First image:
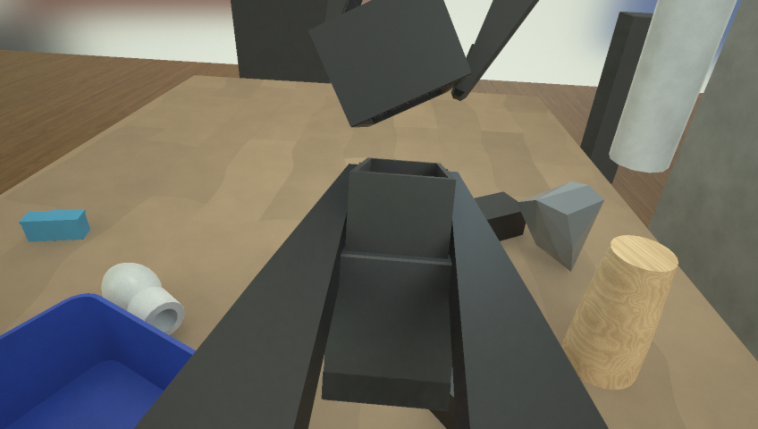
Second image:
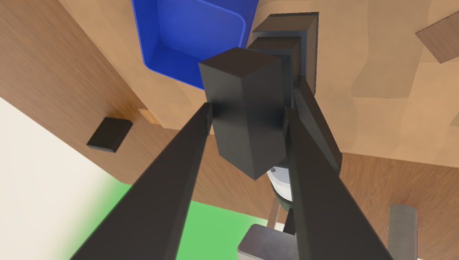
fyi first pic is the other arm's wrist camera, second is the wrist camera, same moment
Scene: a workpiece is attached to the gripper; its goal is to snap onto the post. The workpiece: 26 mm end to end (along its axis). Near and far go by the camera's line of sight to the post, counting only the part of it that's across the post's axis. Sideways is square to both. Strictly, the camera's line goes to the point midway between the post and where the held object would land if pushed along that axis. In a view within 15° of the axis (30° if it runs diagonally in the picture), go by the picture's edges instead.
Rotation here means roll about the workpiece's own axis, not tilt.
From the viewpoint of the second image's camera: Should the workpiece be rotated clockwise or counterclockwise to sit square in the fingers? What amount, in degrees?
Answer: 14° clockwise
